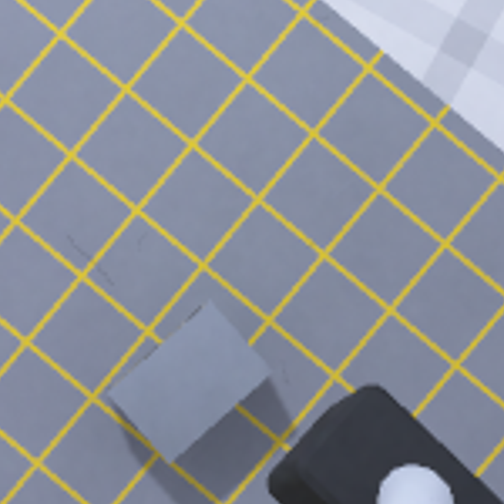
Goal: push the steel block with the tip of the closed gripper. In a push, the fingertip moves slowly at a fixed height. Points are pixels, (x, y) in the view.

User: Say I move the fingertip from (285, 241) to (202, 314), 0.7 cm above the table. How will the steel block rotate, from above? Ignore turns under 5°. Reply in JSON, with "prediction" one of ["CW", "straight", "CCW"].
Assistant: {"prediction": "CCW"}
